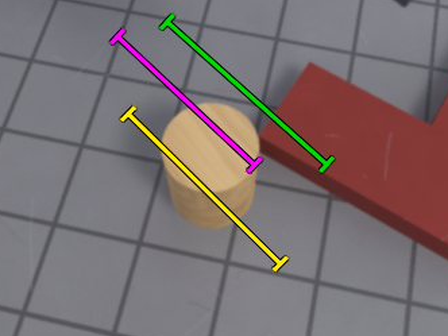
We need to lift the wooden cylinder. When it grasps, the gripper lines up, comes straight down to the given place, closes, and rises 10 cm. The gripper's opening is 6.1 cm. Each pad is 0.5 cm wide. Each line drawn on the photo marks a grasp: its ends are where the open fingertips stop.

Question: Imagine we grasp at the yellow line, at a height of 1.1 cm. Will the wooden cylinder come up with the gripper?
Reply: Yes.
